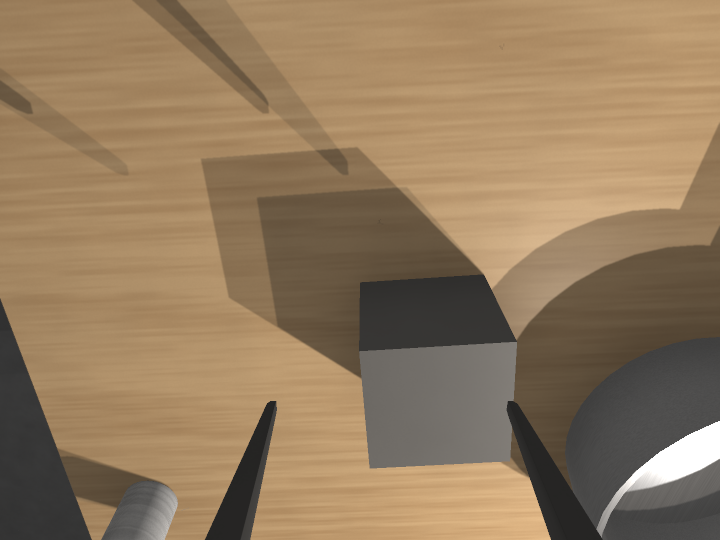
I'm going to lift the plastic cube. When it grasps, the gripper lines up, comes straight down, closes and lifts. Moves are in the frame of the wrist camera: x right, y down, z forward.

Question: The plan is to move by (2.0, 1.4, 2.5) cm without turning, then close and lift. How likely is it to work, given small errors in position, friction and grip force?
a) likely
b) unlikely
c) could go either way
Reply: b

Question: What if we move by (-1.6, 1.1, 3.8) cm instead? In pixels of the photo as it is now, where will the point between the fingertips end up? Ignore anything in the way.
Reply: (349, 407)

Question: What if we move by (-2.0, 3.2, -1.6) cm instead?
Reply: (332, 518)
